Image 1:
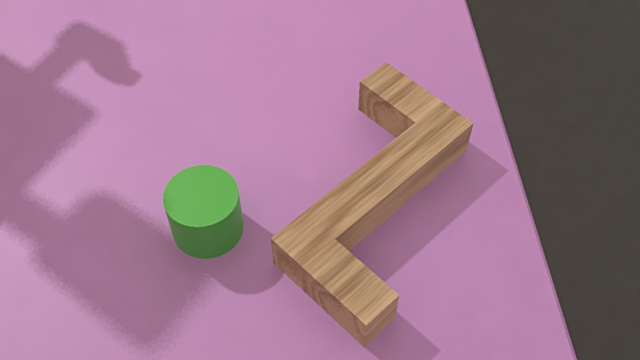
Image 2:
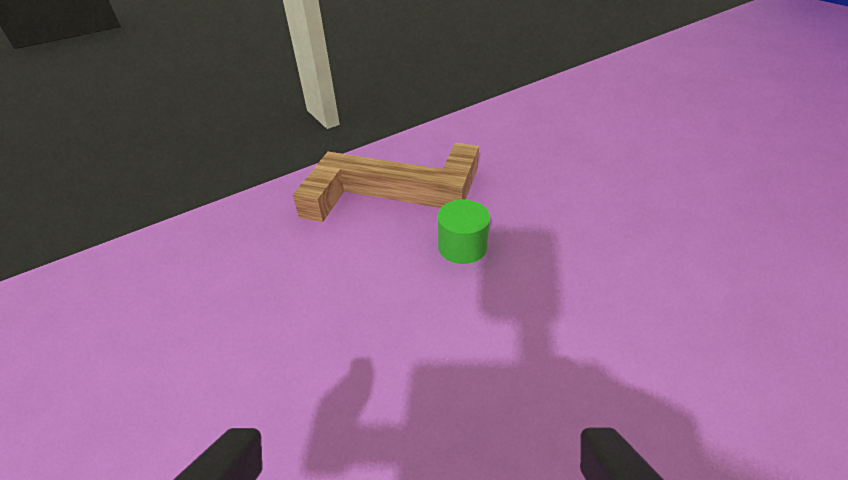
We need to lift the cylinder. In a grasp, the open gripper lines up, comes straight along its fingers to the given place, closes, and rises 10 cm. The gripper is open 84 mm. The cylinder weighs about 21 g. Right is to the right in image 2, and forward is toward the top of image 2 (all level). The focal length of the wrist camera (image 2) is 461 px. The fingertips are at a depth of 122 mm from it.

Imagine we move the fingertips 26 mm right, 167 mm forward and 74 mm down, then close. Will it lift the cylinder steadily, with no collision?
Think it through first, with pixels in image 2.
Open fingertips: (399, 232) and (532, 230)
Their height above the table: 19 mm
Way in: clear.
The fingers overlap it by 12 mm from their tips.
Width at the pads: 31 mm
Once gripped, the pads press on it about 15° from head-on.
Weight: about 21 g
Center of mass: (463, 231)
The pads can hold that.
Answer: Yes.
